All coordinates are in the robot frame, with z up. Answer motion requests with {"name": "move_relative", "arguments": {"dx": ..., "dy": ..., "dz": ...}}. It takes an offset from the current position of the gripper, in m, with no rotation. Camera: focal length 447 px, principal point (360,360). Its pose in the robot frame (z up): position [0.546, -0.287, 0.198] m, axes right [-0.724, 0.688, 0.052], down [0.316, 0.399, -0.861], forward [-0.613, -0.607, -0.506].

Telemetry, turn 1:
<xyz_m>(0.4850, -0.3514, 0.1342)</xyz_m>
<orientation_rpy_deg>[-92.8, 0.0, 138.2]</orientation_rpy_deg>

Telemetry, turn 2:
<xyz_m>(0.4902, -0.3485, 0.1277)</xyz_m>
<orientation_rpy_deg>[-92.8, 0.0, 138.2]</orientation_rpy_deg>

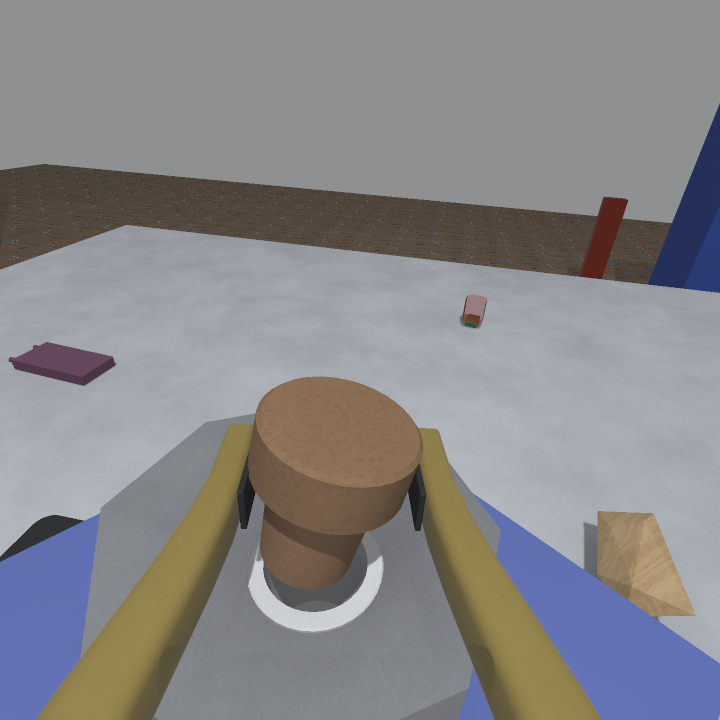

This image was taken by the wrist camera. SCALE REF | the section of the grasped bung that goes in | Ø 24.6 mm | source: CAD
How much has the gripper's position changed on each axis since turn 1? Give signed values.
(0.0052, 0.0029, -0.0065)
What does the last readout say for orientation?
[-92.8, 0.0, 138.2]
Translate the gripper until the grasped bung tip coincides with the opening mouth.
{"name": "move_relative", "arguments": {"dx": -0.0008, "dy": 0.0025, "dz": -0.0037}}
